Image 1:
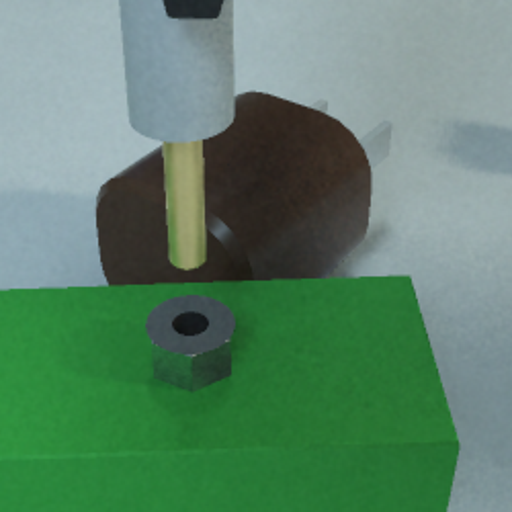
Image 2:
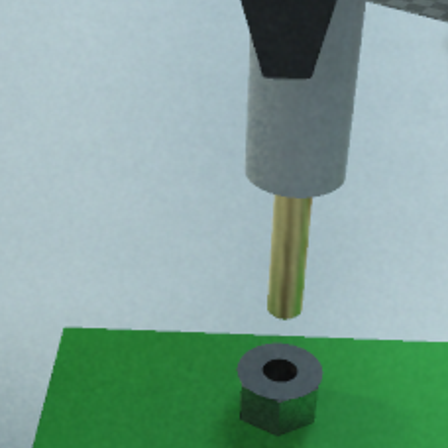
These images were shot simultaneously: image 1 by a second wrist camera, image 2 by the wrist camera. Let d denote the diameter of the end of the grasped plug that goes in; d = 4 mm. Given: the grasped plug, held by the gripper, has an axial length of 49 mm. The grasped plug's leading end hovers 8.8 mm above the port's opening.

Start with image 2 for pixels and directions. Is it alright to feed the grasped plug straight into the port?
Yes. It's lined up and straight, so push it straight in.
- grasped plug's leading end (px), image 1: (188, 261)
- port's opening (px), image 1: (190, 323)
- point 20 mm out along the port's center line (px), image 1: (183, 175)
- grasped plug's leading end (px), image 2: (284, 312)
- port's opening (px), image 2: (280, 370)
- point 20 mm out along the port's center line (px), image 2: (291, 228)
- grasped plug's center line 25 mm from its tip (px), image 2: (300, 107)
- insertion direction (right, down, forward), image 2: [-0.06, 0.77, 0.63]
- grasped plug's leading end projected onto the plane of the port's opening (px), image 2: (279, 371)
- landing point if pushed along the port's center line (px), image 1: (190, 323)
